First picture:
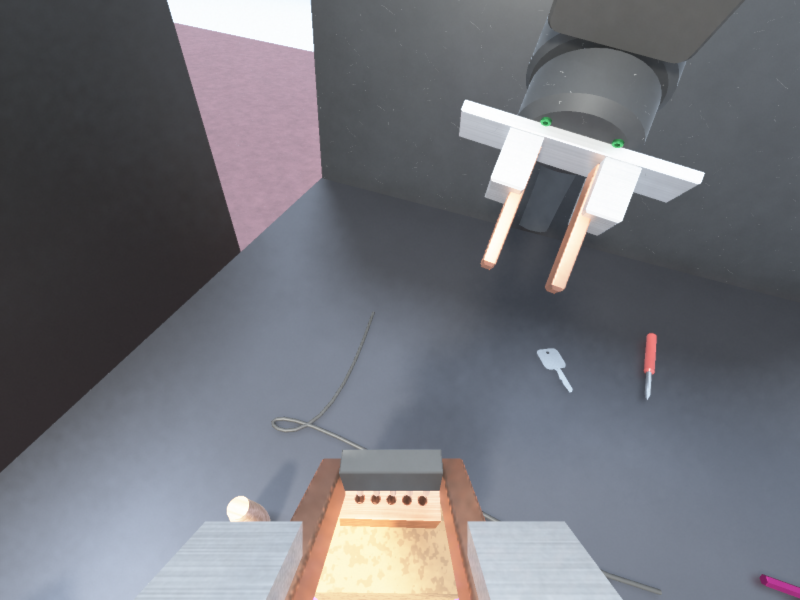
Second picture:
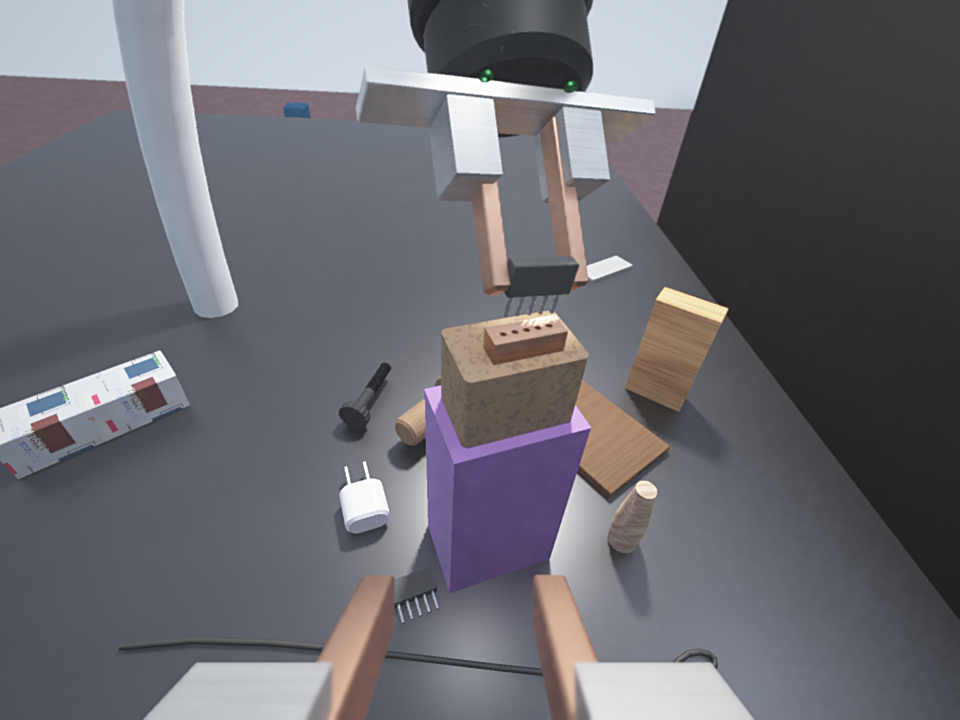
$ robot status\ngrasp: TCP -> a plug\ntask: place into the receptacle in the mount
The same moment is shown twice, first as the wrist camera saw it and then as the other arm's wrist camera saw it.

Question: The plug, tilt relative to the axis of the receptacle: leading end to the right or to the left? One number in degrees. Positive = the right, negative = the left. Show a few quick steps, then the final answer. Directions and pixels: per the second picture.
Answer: Leading end at (528, 314)
20 mm back along its center line: (542, 270)
If it were straight, that would be at (535, 269)
The difference has a component of 6.7 px to the right
At about 2.74 px/mm, that's 6.7 / 2.74 = 2.4 mm
Its rear end leans asin(2.4 / 20) = 7° that way, so its leading end points to the left
Answer: -7
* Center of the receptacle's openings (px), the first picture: (391, 499)
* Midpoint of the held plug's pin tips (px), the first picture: (393, 492)
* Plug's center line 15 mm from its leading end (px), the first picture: (392, 473)
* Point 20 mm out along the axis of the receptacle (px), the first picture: (397, 479)
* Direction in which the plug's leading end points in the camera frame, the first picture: [0.00, 0.72, 0.69]
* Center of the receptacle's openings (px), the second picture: (526, 329)
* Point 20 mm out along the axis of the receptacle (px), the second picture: (533, 286)
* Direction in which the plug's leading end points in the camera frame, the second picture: [-0.18, 0.74, 0.65]
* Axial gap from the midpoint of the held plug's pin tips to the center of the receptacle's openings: 7.4 mm
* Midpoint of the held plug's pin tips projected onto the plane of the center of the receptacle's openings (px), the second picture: (526, 329)
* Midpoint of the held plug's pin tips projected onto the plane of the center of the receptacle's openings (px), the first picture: (391, 499)
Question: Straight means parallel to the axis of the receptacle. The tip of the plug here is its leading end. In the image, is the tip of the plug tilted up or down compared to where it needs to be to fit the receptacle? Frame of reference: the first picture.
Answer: down
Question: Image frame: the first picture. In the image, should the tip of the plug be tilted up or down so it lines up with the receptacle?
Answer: up
